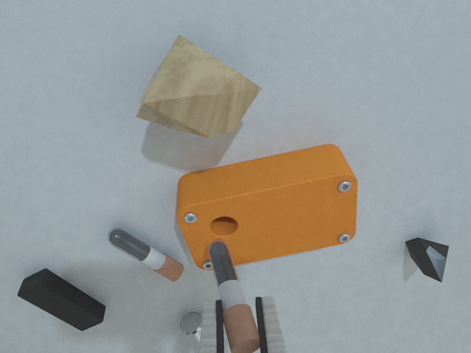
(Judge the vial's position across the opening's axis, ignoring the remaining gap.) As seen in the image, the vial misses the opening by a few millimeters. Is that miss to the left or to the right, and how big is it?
To the left, 3.5 mm
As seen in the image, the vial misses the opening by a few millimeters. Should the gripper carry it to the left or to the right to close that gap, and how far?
To the right, 3.5 mm
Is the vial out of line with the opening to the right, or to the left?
left
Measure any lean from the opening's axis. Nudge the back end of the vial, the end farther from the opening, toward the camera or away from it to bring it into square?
Toward the camera
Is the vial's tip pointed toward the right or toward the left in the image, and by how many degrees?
Toward the left, 9°
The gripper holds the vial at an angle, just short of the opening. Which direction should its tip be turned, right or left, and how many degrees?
Right, 9 degrees
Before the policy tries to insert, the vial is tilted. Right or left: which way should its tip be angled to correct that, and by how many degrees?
Right, 9 degrees
